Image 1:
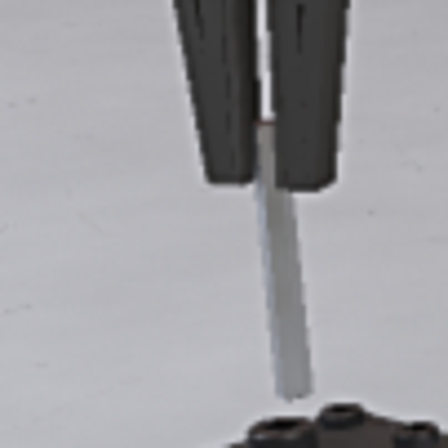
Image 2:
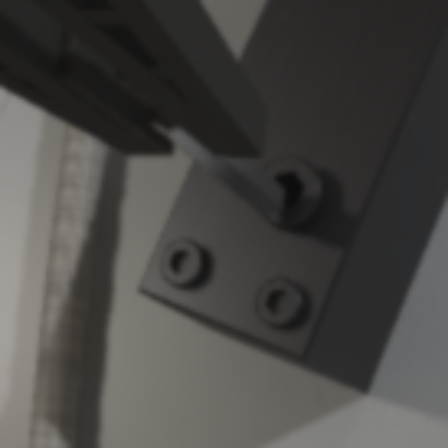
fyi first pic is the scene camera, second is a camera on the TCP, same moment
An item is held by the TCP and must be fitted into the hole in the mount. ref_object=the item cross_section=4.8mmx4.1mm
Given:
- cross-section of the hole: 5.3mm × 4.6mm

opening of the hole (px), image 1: (281, 425)
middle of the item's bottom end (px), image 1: (295, 396)
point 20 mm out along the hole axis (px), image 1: (271, 271)
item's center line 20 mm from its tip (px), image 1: (279, 240)
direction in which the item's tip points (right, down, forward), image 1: [0.09, 0.99, 0.09]
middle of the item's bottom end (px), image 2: (268, 199)
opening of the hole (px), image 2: (286, 190)
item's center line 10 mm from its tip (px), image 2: (243, 177)
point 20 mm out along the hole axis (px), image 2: (228, 141)
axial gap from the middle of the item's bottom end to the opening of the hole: 0.0033 m
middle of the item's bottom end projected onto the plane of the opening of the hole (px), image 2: (277, 206)
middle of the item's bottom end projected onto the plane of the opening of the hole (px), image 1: (296, 421)
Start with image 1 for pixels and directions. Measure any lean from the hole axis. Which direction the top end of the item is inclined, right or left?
It is inclined to the left.
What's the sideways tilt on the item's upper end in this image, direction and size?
Left, 2.1°
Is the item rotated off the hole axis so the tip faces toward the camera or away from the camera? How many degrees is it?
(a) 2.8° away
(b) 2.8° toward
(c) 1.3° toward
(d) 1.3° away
b
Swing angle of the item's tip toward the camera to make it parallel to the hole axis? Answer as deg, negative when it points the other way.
-2.8
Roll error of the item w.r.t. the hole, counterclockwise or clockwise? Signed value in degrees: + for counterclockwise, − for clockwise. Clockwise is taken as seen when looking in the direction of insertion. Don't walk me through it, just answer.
18.3
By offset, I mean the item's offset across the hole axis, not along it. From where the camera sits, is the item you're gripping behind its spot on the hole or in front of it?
Behind
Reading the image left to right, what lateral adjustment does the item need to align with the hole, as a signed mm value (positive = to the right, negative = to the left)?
-1.9 mm
